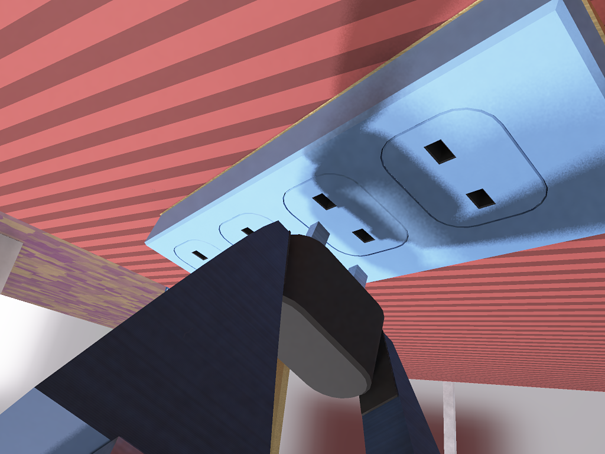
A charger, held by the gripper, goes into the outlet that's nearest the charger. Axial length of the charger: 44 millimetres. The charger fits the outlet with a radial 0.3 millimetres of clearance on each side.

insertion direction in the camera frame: [0.29, -0.79, 0.54]

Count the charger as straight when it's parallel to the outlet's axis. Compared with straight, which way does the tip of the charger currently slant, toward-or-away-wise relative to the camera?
Away from the camera

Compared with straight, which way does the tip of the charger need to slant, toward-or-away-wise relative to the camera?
Toward the camera

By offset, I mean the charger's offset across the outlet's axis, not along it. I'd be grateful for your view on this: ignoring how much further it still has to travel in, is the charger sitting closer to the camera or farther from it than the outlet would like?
farther
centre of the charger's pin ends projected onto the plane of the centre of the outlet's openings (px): [348, 222]
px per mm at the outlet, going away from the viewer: 1.6
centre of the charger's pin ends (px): [340, 250]
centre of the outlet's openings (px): [344, 219]
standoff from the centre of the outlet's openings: 1.26 cm
